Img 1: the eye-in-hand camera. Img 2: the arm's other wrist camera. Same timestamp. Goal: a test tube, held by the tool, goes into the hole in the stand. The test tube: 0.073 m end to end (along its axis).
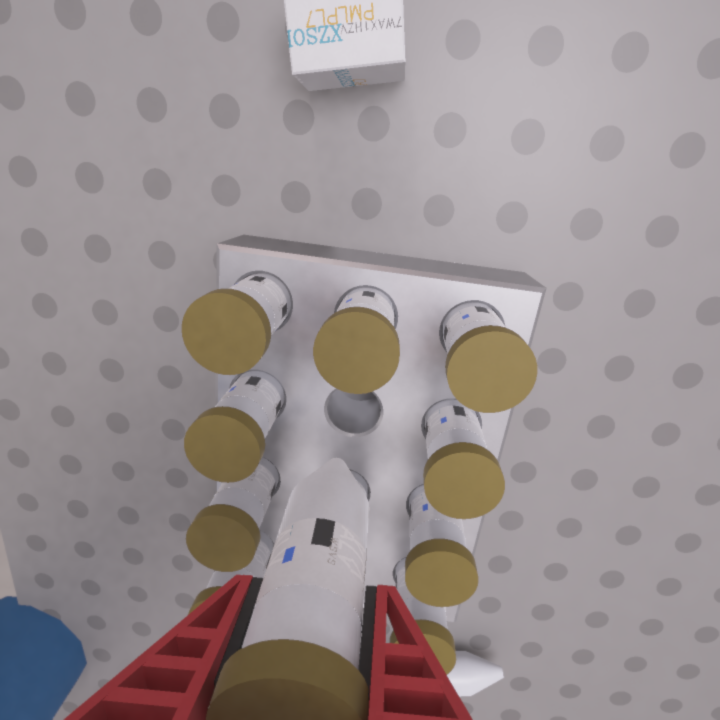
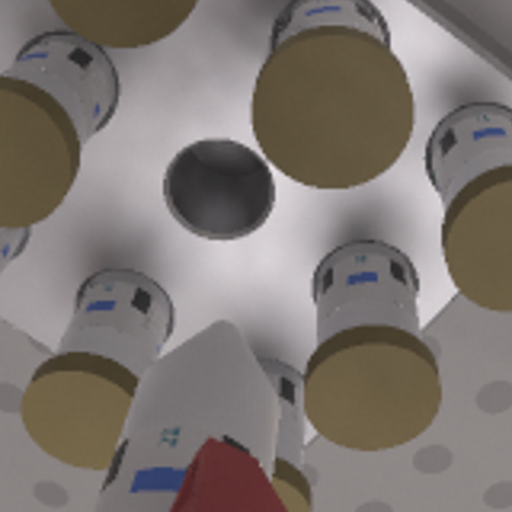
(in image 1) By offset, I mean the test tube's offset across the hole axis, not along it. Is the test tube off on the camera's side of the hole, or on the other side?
the camera's side
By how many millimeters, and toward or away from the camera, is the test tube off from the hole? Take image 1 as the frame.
6.8 mm toward the camera.
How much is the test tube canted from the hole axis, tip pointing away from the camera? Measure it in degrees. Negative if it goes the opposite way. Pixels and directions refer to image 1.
-1
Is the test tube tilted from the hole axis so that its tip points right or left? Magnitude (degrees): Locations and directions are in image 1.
left, 1 degree
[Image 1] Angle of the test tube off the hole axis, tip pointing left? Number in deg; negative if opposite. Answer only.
1
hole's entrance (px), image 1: (353, 411)
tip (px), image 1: (336, 465)
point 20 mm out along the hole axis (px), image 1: (348, 435)
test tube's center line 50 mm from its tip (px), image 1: (310, 607)
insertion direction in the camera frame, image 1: [0.09, -0.35, 0.93]
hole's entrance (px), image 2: (218, 191)
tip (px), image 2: (223, 333)
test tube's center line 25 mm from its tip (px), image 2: (201, 431)
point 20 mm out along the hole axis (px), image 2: (207, 233)
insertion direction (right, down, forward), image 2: [0.09, -0.35, 0.93]
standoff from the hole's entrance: 49.7 mm
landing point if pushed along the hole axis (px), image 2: (248, 204)
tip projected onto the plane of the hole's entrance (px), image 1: (352, 395)
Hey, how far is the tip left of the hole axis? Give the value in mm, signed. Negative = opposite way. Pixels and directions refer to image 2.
-6.8
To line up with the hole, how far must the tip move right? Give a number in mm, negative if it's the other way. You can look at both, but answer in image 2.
-6.8
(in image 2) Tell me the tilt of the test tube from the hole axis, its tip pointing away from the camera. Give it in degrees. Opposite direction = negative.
-1
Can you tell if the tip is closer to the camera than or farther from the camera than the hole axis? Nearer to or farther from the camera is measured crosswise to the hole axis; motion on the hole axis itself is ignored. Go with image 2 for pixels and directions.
farther
